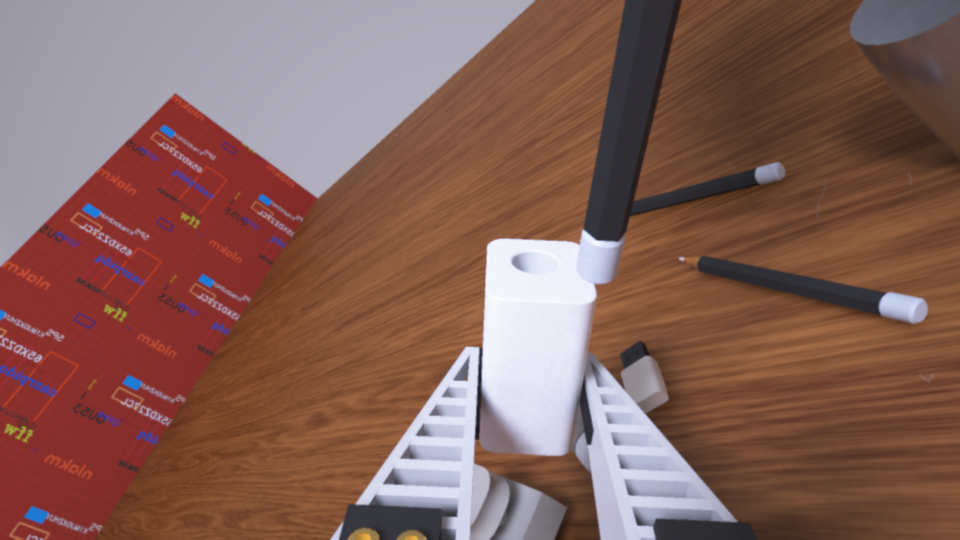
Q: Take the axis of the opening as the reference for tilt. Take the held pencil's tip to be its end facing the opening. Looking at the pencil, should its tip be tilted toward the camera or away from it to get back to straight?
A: toward
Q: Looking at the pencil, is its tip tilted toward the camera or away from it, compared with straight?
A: away
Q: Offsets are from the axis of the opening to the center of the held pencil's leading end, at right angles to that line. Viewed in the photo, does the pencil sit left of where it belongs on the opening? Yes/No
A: No
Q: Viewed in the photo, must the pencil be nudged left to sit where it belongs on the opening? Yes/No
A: Yes
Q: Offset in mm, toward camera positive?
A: 21.6 mm
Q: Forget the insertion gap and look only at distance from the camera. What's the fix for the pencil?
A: Move it away from the camera.
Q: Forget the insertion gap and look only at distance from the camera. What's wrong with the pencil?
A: Too close to the camera.
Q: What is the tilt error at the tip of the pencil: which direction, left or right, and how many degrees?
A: Left, 2°
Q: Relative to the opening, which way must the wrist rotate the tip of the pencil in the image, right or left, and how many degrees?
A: Right, 2 degrees
